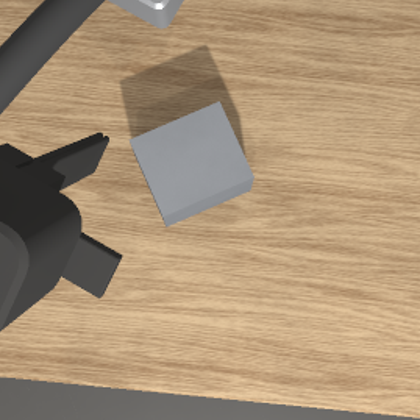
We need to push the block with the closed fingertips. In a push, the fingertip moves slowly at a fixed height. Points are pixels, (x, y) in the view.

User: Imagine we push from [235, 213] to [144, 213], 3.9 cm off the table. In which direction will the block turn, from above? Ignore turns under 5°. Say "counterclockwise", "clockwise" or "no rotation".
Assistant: clockwise
